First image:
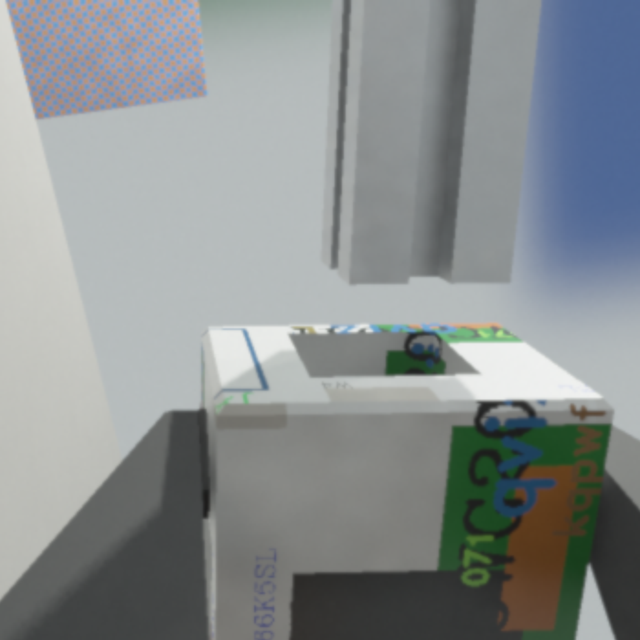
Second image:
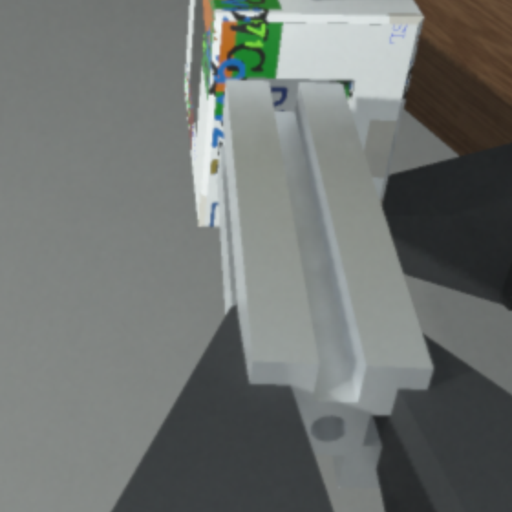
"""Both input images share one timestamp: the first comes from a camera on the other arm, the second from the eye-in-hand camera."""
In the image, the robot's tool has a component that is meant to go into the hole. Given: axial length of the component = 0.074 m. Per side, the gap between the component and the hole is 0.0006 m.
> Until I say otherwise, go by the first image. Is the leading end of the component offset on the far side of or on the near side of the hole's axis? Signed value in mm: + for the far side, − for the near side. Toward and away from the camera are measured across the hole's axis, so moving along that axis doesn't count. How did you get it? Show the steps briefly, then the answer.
The first image: tip at (408, 271), hole at (377, 352)
The second image: tip at (277, 134), hole at (290, 131)
Let g be the gap along the axis, d the offset away from the first image's camera, and s the offset to the right in the first image
s ≈ 3.2 mm
In the first image it looks 10.9 mm out along the axis: 0.96 g + 0.27 d = 10.9
In the second image it looks -2.3 mm across the axis (right is positive): -0.81 d + 0.58 s = -2.3
Solving: g = 9.9 mm, d = 5.1 mm
Answer: 5.1
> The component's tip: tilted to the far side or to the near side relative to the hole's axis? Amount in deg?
2 degrees to the near side
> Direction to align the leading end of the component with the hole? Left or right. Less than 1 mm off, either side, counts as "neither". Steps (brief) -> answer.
Tip at (408, 271), hole at (377, 352)
Gap along the axis ≈ 9.9 mm
Pushed straight in, it lands at (402, 343)
Its miss has a component of 24.7 px right
Scale that way ≈ 7.61 px/mm
Offset = 24.7 / 7.61 = 3.2 mm
Answer: left
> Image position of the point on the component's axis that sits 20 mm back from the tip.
(420, 111)
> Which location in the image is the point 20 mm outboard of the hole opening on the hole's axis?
(388, 197)
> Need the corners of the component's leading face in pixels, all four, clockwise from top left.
(320, 261), (459, 260), (510, 283), (348, 284)
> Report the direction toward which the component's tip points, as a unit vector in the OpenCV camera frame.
[0.00, 0.95, 0.32]
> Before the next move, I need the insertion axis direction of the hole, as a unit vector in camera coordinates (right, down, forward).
[0.01, 0.93, 0.36]
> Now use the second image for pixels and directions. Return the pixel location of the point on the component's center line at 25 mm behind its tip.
(290, 207)
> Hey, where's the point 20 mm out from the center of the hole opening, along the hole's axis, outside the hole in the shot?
(305, 185)
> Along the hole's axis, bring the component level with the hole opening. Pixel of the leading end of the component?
(270, 109)
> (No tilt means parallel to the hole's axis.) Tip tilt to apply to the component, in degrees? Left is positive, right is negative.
+2°
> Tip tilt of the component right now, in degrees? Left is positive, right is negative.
-2°
